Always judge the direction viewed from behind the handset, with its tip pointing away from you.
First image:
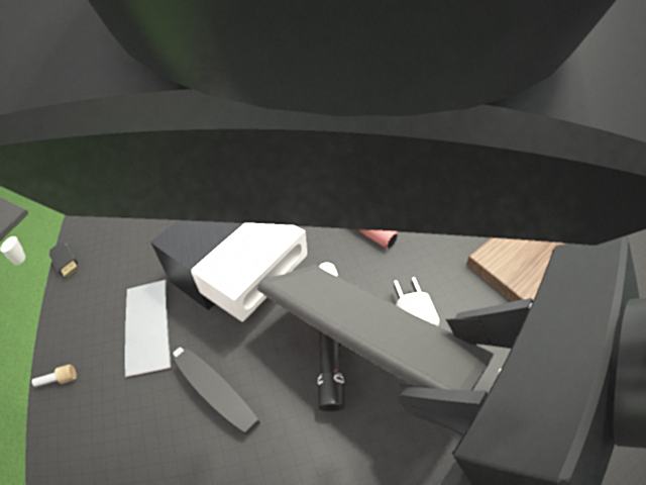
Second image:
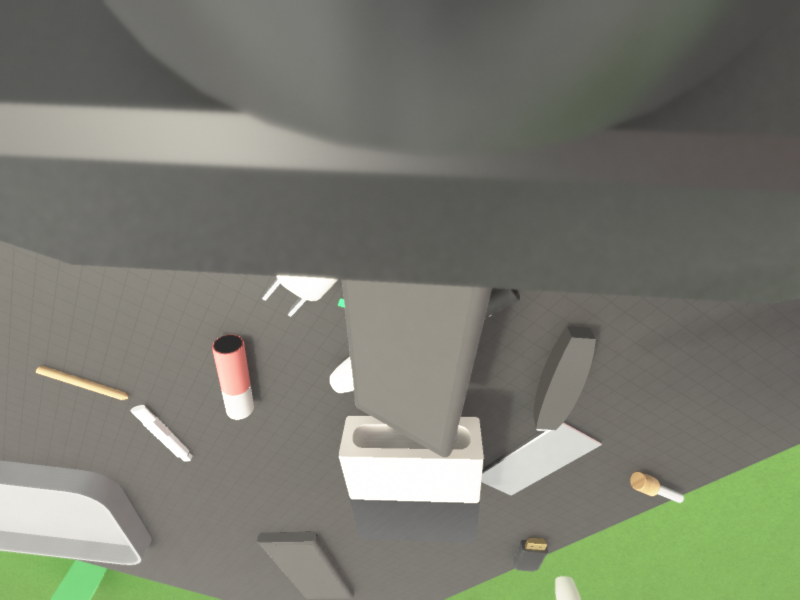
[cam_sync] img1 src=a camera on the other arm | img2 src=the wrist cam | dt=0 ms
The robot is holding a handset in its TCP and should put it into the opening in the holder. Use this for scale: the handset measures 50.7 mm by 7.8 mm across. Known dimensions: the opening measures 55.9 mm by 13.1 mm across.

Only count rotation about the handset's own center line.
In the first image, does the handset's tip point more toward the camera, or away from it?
away

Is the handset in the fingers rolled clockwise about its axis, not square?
yes

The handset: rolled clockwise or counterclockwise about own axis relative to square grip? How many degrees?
27.8 degrees clockwise
